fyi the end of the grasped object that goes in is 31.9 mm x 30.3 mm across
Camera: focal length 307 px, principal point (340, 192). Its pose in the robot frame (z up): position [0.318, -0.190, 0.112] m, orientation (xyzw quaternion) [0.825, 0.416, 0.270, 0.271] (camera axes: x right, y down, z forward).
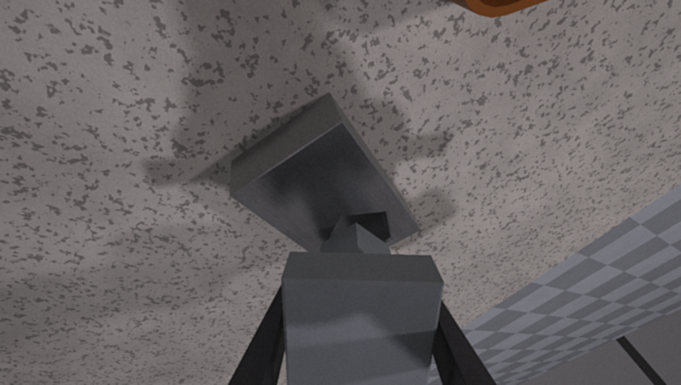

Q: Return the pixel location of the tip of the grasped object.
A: (354, 254)
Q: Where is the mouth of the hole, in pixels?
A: (360, 235)
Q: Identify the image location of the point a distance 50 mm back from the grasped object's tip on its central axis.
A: (358, 337)
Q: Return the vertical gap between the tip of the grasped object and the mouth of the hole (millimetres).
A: 8 mm
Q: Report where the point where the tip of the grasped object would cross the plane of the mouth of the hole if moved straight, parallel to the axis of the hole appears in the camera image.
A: (350, 241)
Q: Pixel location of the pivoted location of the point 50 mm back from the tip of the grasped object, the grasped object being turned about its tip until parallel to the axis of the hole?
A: (389, 367)
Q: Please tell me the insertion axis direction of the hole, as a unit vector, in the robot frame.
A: [0.00, 0.00, -1.00]
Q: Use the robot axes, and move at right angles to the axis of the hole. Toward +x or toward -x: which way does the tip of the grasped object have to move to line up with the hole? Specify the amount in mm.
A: 0 mm
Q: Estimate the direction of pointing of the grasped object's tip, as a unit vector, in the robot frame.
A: [0.45, -0.02, -0.89]
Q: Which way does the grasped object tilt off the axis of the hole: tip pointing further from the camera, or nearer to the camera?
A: further
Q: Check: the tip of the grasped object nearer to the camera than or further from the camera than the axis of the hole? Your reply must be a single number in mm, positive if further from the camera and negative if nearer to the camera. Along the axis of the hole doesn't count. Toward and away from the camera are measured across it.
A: 2
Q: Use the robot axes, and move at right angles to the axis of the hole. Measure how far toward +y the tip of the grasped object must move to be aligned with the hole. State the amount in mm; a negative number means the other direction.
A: 6
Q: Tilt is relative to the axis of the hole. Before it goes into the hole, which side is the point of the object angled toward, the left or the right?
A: It's angled toward the right.
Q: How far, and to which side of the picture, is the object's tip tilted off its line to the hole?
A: 7.0° to the right
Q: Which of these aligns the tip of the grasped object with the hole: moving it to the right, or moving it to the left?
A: right
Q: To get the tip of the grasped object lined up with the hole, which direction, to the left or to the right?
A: right
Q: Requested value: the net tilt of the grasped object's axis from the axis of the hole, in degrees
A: 27.0 degrees
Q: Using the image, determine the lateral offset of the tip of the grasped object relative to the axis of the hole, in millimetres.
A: 6 mm
